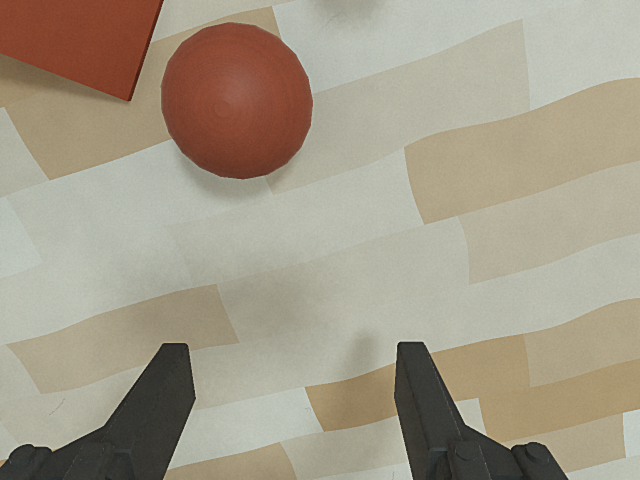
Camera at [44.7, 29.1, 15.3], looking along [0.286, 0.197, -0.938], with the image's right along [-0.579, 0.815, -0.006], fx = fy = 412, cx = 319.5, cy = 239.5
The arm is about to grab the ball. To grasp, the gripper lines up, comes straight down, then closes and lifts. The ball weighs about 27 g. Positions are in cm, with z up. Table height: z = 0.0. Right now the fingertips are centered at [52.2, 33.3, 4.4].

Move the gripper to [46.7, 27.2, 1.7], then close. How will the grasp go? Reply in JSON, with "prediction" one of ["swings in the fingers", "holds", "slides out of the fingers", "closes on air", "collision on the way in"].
{"prediction": "holds"}
